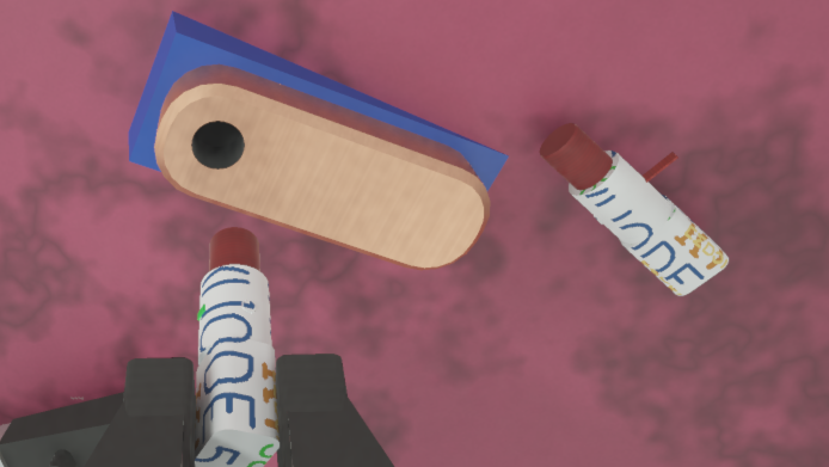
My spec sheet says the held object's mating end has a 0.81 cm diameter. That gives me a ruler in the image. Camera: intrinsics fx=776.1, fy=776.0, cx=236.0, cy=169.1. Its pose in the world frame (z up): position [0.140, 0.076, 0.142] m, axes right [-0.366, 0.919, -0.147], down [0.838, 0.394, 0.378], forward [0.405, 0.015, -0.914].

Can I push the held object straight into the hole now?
Not yet. Swing the held object's back end 15 deg to the near side, pivoting on its tip. Shift the held object 2 mm left and 13 mm to the near side. Then slide it straight in.
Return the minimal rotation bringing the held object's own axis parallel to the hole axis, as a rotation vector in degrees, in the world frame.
[5, -14, 3]
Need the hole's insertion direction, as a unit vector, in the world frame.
[0.00, -0.18, -0.98]
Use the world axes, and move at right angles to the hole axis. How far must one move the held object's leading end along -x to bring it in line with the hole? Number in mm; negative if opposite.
11
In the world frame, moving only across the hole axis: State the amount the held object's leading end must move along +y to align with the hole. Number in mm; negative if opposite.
-7
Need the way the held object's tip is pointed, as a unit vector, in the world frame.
[-0.24, -0.26, -0.94]
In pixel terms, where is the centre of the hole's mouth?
(218, 145)
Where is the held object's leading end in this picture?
(234, 243)
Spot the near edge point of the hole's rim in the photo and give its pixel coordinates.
(217, 120)
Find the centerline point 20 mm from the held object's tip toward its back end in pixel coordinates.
(235, 344)
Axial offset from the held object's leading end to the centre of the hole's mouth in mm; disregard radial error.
11 mm
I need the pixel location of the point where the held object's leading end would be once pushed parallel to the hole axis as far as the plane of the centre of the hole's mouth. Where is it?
(233, 210)
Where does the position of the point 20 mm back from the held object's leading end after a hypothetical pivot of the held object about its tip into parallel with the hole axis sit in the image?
(237, 318)
